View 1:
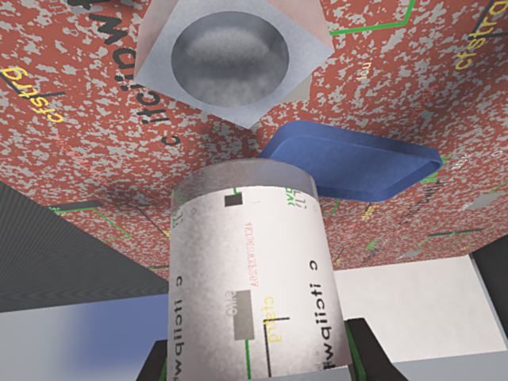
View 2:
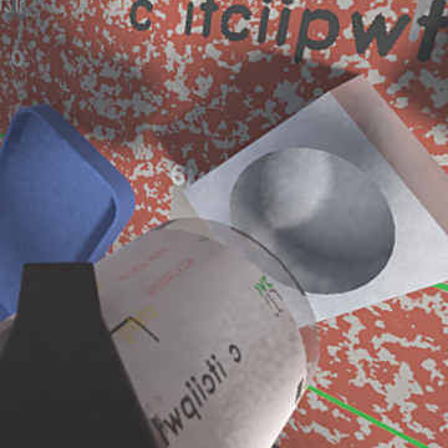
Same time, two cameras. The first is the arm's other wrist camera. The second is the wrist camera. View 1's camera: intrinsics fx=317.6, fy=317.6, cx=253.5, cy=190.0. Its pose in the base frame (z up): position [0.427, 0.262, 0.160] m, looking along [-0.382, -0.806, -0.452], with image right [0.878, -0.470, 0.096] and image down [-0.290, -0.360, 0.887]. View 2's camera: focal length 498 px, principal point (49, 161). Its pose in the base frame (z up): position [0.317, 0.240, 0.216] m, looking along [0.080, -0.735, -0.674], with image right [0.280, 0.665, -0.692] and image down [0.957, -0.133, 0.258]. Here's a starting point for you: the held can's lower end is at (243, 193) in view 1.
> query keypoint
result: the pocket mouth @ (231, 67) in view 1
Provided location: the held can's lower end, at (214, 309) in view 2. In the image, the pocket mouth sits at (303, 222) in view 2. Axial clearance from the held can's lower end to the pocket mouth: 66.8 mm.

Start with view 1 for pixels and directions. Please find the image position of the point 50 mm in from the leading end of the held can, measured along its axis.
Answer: (257, 340)
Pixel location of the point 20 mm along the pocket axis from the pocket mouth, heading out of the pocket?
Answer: (234, 99)
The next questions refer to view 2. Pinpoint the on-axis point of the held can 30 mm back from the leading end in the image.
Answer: (151, 369)
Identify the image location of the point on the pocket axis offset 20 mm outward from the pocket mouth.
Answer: (282, 243)
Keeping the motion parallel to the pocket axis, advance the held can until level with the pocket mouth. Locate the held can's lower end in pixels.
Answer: (302, 223)
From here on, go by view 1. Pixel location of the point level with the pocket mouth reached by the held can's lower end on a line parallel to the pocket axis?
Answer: (232, 67)
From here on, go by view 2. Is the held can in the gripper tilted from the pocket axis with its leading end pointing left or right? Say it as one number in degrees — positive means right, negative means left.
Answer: 0
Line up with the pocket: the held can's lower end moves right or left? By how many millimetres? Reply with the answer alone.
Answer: right, 0.2 mm
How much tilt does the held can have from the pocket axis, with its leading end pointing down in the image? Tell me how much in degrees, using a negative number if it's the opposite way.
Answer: 0
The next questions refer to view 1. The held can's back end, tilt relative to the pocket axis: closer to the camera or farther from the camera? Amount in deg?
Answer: 0°
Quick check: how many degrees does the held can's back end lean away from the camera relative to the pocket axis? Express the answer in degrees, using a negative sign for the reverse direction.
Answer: 0
